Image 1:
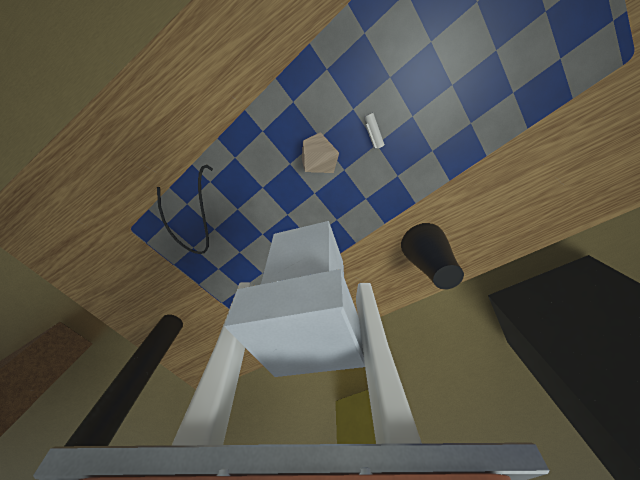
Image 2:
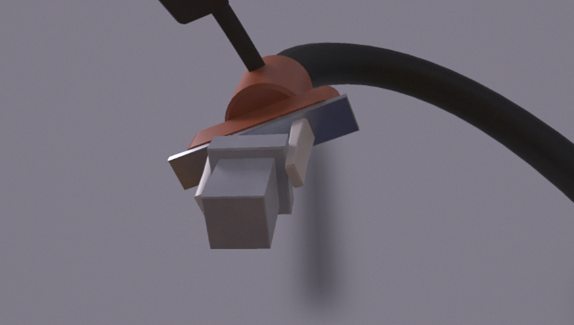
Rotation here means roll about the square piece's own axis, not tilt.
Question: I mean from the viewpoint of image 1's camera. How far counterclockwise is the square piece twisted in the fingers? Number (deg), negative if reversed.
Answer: 18
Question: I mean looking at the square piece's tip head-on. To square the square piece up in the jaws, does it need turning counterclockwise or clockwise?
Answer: counterclockwise
